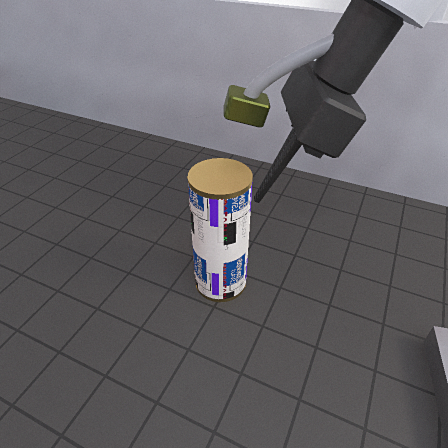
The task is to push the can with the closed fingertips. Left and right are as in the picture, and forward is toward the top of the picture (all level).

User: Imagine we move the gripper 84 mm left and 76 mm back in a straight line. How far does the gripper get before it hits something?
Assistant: About 66 mm
